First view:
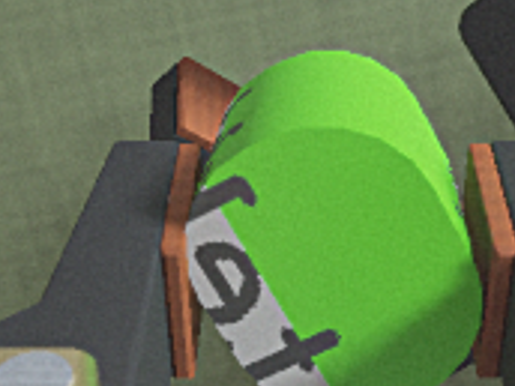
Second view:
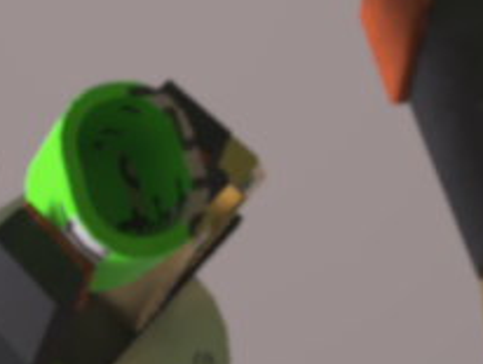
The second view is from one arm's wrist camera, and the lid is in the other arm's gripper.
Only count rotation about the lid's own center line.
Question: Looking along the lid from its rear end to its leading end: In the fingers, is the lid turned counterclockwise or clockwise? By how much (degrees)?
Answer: 29° counterclockwise

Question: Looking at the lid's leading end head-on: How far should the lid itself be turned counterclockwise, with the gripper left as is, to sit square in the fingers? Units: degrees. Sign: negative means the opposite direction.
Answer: 29

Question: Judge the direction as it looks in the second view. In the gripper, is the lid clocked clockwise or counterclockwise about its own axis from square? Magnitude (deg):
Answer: 29° clockwise

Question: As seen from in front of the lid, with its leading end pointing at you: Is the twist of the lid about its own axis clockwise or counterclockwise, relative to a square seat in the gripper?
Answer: clockwise

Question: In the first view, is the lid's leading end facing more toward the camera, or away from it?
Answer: away
